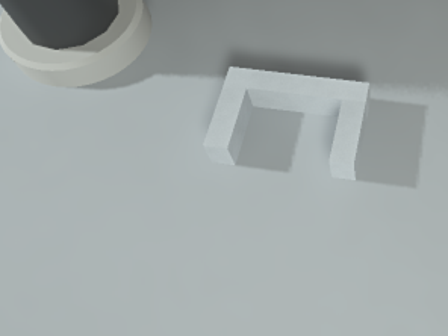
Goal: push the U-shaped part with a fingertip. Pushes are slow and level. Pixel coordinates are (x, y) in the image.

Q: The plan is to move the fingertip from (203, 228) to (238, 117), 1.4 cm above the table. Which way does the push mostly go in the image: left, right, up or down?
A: up

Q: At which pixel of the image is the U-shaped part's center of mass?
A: (294, 112)

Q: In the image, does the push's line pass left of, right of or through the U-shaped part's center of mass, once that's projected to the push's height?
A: Left of it

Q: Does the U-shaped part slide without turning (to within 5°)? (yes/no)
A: no
